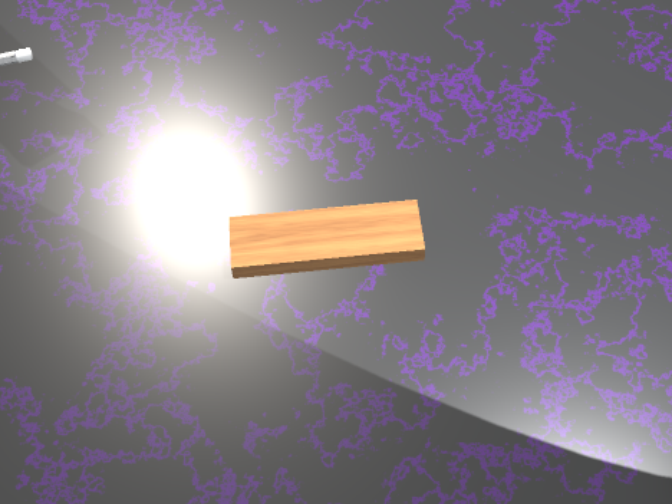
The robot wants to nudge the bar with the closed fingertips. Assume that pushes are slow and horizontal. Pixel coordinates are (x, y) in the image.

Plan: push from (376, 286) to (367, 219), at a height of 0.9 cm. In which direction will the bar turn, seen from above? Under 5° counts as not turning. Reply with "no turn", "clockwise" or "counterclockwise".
counterclockwise
